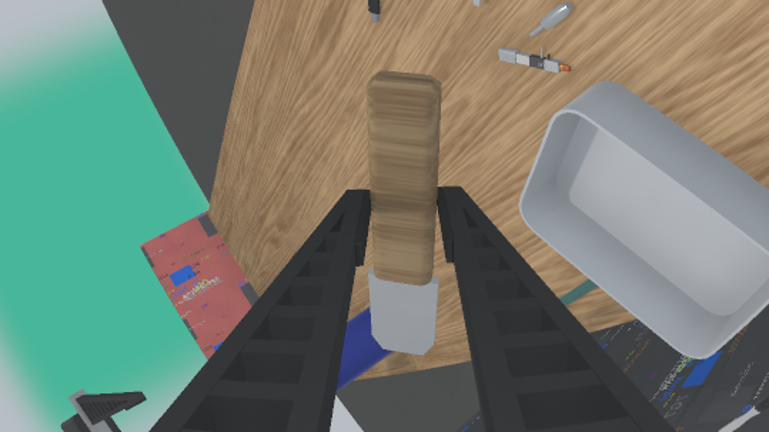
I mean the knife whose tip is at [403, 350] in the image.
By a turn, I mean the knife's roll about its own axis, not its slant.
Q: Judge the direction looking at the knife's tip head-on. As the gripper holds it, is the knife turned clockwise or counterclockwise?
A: Counterclockwise
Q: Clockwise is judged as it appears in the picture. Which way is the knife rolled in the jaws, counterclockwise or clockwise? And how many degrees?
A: Clockwise, 12.0°
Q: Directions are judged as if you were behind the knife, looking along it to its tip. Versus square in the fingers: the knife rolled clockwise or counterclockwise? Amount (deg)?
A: Clockwise, 12.0°
